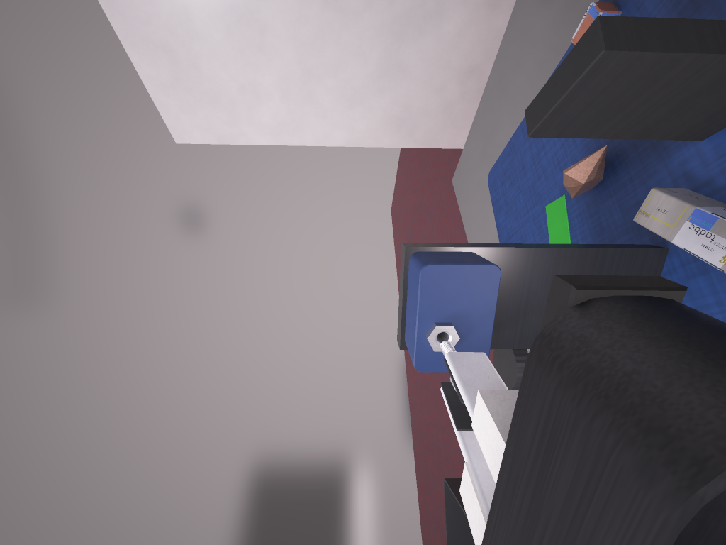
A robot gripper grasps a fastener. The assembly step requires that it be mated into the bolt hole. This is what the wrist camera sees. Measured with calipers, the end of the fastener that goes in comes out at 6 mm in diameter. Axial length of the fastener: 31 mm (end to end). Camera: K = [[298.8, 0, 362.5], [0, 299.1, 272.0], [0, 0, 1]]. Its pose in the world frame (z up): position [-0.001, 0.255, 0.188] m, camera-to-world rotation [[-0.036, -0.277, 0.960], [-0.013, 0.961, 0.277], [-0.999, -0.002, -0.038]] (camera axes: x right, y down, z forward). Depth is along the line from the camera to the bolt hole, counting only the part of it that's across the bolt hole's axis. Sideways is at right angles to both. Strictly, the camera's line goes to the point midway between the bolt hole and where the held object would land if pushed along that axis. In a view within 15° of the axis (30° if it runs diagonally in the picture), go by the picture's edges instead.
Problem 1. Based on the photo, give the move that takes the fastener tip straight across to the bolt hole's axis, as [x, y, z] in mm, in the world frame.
[0.0, -1.3, -0.3]
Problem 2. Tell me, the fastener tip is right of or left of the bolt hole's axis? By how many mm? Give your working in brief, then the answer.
Tip at [445, 345], bolt hole at [443, 338]
Gap along the axis ≈ 4.6 mm
Pushed straight in, it lands at [442, 341]
Its miss has a component of 1.8 px left
Scale that way ≈ 1.97 px/mm
Offset = 1.8 / 1.97 = 0.9 mm
Answer: Left, 0.9 mm
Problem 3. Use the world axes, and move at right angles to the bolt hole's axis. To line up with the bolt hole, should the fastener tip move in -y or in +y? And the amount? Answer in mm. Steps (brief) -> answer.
Move right ≈ 0.9 mm, along [0.00, -0.53, -0.85]
Move away from the camera ≈ -0.9 mm, along [0.00, 0.85, -0.53]
y: 0.9 × -0.53 + -0.9 × 0.85 = -1.2 mm
Answer: -y, 1.2 mm
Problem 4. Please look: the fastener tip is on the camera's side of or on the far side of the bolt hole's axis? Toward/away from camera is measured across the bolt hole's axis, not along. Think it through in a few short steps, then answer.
Tip at [445, 345], bolt hole at [443, 338]
Gap along the axis ≈ 4.6 mm
Pushed straight in, it lands at [442, 341]
Its miss has a component of 1.6 px away from the camera
Scale that way ≈ 1.72 px/mm
Offset = 1.6 / 1.72 = 0.9 mm
Answer: Far side
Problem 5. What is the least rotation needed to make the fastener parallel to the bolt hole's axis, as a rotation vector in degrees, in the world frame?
[0, 0, 0]
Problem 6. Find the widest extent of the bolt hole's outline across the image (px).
13 px
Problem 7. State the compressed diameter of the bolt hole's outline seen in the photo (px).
11 px
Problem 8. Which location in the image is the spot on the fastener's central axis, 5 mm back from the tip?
[448, 351]
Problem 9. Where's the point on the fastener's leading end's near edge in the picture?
[442, 341]
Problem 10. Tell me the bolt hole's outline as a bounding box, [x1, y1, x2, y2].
[437, 333, 449, 344]
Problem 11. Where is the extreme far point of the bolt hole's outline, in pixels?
[446, 343]
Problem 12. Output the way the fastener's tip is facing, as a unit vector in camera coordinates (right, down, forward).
[-0.04, -0.28, 0.96]
